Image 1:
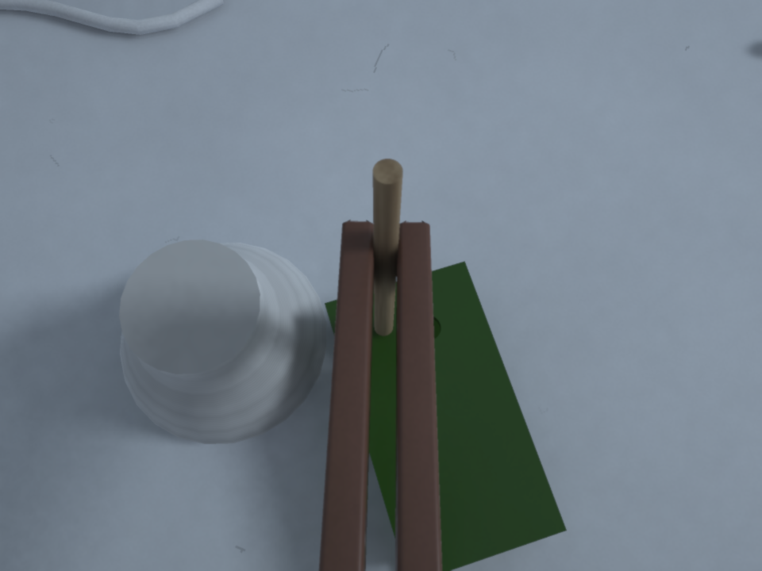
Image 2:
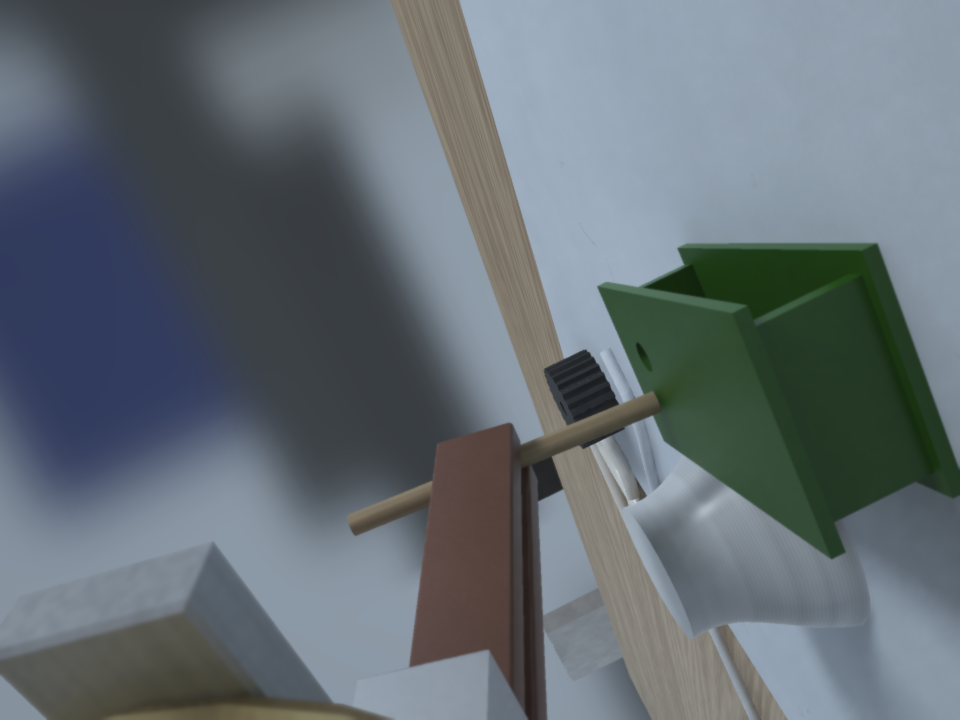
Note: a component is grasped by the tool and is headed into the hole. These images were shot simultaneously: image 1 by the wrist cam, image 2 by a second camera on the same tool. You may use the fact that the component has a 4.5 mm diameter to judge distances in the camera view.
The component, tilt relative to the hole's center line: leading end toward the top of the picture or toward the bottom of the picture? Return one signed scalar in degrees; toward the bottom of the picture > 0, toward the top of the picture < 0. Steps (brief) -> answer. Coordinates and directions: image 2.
Leading end at [656, 401]
50 mm back along its center line: [426, 495]
If it were straight, that would be at [430, 511]
The difference has a component of 16.2 px toward the top of the picture
At about 5.05 px/mm, that's 16.2 / 5.05 = 3.2 mm
Its rear end leans asin(3.2 / 50) = 4° that way, so its leading end points toward the bottom of the picture
Answer: 4
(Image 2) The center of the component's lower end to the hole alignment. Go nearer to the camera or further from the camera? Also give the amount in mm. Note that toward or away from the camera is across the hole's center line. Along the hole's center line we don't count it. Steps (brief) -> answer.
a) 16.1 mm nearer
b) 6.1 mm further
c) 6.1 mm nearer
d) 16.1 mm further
Image 2: leading end at [656, 401], hole at [644, 357]
Image 1: leading end at [383, 327], hole at [427, 327]
Let g be the gap along the axis, d the offset away from image 2's camera, and s the offset downward in image 2
s ≈ 8.9 mm
In image 2 it looks 1.7 mm out along the axis: 0.97 g + 0.22 d - 0.01 s = 1.7
In image 1 it looks -10.4 mm across the axis (right is positive): -0.77 d - 0.64 s = -10.4
Solving: g = 0.5 mm, d = 6.1 mm
Answer: c
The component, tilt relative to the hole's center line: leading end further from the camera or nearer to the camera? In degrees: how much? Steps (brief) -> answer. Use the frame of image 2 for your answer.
If it were straight, the component would be seen about 78° from end-on
It's seen about 82° from end-on
Its rear end leans 82 - 78 = 4° further from the camera, so its leading end points nearer to the camera
Answer: 4° nearer
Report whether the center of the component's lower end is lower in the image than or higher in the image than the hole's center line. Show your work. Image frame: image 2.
Leading end at [656, 401], hole at [644, 357]
Gap along the axis ≈ 0.4 mm
Pushed straight in, it lands at [658, 400]
Its miss has a component of 45.3 px toward the bottom of the picture
Scale that way ≈ 5.12 px/mm
Offset = 45.3 / 5.12 = 8.8 mm
Answer: Lower
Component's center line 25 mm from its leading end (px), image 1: [384, 285]
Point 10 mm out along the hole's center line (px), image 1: [430, 316]
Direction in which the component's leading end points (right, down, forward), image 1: [-0.01, 0.41, 0.91]
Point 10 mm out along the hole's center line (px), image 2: [597, 379]
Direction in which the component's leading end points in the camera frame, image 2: [0.92, -0.38, -0.05]
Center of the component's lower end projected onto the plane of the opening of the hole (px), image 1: [383, 327]
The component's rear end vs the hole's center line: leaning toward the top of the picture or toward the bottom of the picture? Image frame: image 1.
Up
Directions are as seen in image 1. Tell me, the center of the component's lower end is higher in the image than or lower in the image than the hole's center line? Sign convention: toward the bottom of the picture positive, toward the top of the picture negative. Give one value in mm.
-0.1
